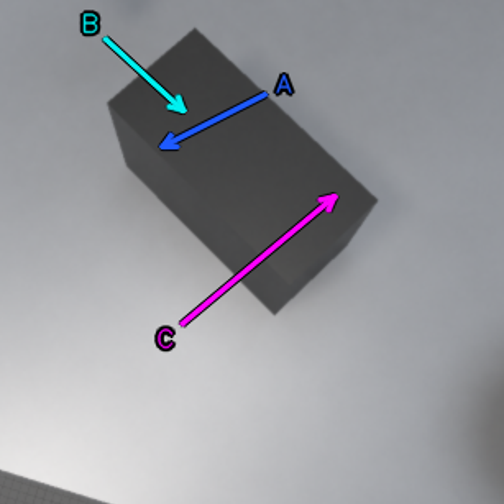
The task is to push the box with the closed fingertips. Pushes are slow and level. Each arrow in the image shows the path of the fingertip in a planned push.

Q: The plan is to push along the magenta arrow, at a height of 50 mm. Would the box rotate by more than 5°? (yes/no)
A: yes
